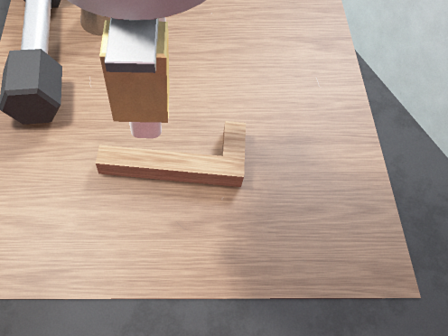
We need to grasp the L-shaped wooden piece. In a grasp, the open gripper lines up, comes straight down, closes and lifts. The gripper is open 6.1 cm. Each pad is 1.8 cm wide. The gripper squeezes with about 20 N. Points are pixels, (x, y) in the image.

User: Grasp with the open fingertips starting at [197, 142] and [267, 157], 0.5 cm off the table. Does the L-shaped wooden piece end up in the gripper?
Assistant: Yes.
